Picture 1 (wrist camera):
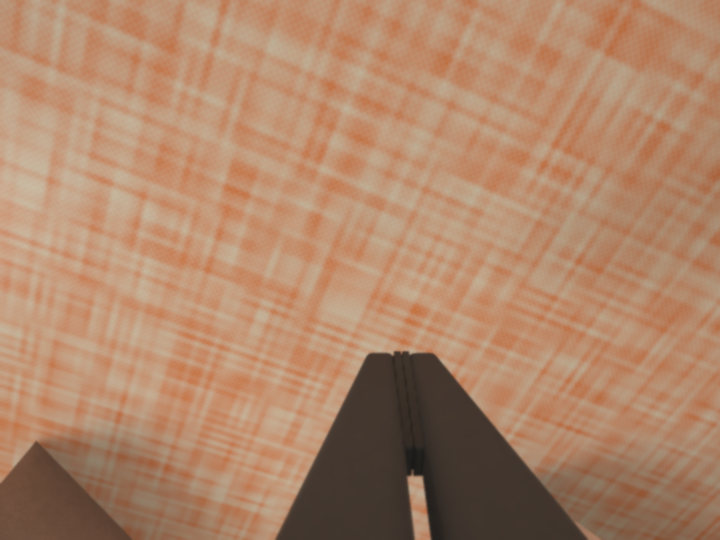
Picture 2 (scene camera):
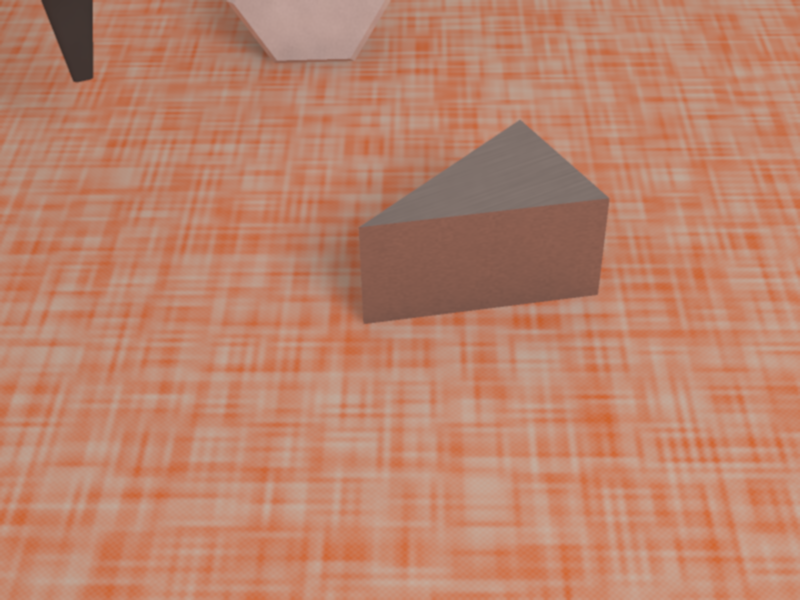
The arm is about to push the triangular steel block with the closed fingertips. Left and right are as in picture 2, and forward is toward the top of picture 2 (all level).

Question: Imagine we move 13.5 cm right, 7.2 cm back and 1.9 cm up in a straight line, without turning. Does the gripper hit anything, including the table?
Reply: No
